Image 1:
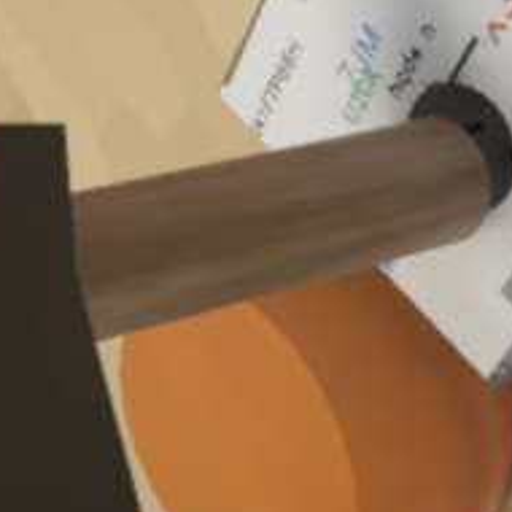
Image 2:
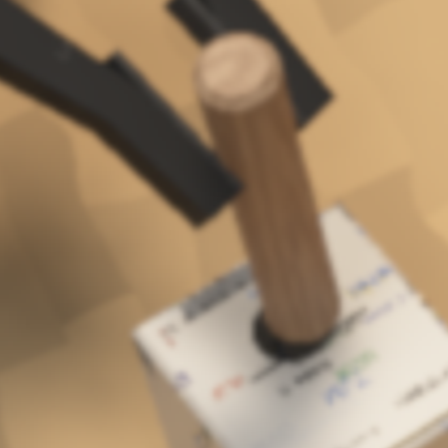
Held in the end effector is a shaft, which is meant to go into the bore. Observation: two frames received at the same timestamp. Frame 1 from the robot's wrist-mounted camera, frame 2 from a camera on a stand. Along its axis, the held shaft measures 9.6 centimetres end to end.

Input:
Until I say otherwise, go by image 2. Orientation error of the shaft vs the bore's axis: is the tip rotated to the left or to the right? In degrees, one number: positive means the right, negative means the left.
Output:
1
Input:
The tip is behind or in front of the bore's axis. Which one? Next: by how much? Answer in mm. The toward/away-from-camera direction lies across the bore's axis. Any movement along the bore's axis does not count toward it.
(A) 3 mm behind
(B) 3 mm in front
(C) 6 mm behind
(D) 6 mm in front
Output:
A
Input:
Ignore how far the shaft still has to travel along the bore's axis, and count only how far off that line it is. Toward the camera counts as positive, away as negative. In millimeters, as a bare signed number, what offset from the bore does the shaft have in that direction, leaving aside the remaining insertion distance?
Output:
-3
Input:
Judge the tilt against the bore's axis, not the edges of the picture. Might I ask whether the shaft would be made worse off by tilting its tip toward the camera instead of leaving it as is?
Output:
No
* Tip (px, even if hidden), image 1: (450, 178)
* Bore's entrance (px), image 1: (460, 147)
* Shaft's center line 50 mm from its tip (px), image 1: (129, 255)
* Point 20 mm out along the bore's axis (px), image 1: (348, 191)
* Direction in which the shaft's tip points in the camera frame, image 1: [0.85, -0.15, 0.51]
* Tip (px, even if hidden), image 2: (304, 311)
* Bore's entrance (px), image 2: (292, 327)
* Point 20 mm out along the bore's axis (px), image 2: (279, 273)
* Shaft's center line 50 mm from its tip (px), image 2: (270, 192)
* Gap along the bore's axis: 1 mm
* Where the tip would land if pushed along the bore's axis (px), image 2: (304, 313)
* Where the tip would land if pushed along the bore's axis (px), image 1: (454, 176)
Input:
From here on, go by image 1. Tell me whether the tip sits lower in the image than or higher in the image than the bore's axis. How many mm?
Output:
Lower, 3 mm
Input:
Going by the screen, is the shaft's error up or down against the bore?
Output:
The error is down on the screen.
